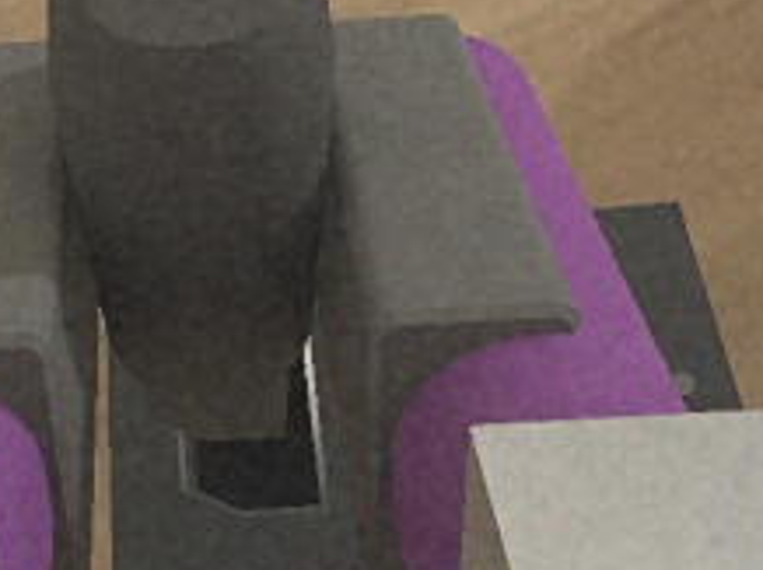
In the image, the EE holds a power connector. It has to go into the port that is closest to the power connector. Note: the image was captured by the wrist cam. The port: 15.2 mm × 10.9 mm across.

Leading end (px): [210, 350]
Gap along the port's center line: 10.4 mm
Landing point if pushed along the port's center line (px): [221, 394]
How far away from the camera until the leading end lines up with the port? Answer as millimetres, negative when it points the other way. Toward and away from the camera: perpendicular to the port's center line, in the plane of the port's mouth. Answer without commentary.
-2.5
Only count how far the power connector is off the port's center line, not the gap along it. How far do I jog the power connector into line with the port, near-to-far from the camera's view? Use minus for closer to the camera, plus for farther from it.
-2.5 mm
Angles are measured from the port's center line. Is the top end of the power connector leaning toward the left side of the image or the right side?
Right side
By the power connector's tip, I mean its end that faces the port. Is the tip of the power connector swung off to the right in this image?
No.
